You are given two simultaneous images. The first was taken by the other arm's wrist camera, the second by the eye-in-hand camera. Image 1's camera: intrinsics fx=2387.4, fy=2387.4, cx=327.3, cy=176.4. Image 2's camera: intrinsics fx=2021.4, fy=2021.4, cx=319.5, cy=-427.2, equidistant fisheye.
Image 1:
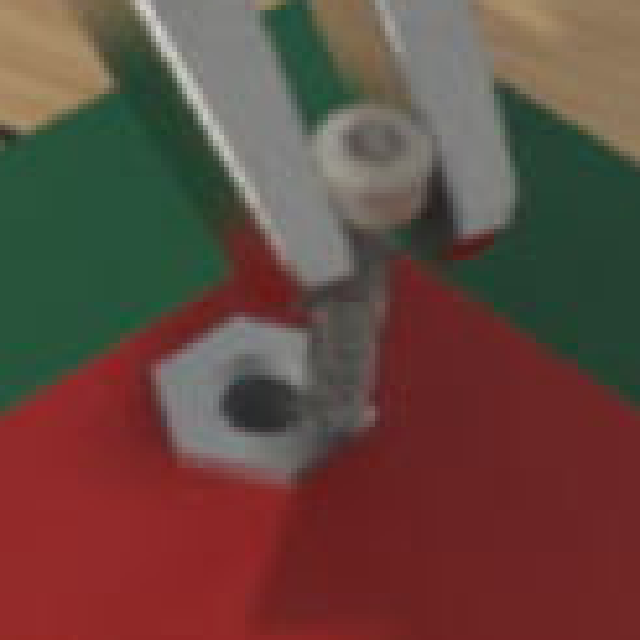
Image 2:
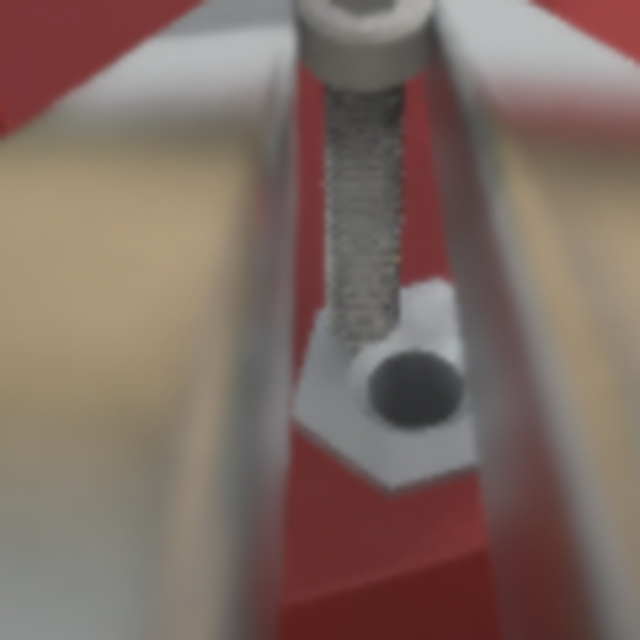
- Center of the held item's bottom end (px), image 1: (332, 409)
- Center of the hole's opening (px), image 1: (263, 392)
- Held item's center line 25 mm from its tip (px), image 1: (370, 167)
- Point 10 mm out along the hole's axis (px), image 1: (267, 290)
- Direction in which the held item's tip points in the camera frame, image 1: [-0.10, 0.70, 0.71]
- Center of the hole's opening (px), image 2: (415, 379)
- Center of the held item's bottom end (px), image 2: (362, 320)
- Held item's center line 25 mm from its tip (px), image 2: (364, 26)
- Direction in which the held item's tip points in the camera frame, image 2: [0.01, 0.90, 0.43]
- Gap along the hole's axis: 1 mm
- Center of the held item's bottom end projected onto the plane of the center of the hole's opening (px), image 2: (362, 327)
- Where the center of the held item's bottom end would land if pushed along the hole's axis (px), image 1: (331, 416)
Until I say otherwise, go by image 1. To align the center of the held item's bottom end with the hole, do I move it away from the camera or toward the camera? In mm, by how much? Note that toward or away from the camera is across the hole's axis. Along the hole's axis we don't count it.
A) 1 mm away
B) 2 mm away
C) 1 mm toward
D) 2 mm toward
B
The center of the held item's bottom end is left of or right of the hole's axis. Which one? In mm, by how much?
Right, 5 mm
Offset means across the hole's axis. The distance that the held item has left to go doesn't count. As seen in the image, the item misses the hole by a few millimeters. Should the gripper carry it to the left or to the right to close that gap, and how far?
To the left, 5 mm
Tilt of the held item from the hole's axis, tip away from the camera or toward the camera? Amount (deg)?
Away, 7 degrees
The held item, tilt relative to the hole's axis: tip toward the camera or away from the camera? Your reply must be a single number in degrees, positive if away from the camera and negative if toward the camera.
7
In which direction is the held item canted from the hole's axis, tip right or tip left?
Left
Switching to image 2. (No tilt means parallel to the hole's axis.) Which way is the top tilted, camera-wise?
Away from the camera.
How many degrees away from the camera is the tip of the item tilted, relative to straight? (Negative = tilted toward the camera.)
-8°
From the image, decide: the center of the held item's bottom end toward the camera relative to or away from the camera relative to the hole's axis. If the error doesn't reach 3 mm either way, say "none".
Away
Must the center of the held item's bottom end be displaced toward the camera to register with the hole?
Yes
